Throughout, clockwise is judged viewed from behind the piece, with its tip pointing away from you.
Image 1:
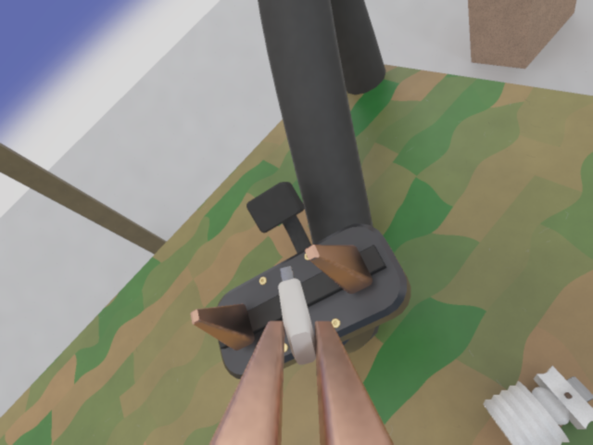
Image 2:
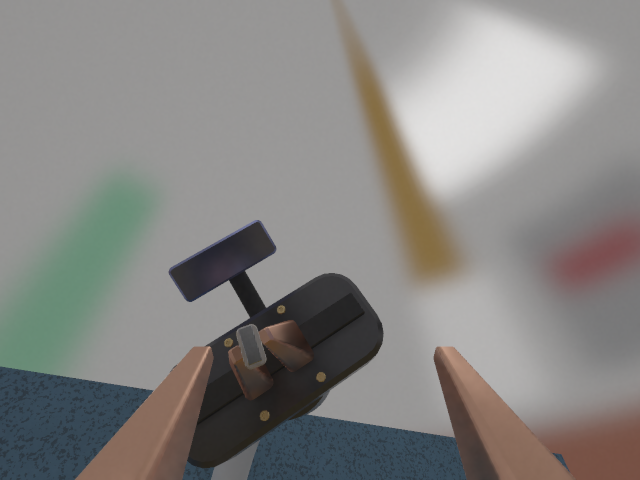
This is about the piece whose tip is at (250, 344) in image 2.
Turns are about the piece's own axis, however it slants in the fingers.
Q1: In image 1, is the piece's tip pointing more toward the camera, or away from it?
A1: Away
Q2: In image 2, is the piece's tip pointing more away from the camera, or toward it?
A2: Toward
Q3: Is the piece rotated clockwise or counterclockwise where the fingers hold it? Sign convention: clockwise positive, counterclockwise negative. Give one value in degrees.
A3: -12.1
